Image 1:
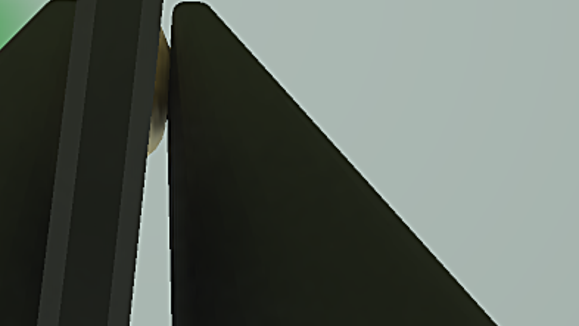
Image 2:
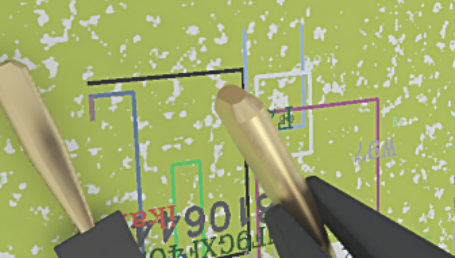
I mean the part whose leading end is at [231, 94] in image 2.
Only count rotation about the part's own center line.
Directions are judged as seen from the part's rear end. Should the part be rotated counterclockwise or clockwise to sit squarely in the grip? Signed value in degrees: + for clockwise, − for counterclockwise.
-5
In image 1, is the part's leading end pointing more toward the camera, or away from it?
away
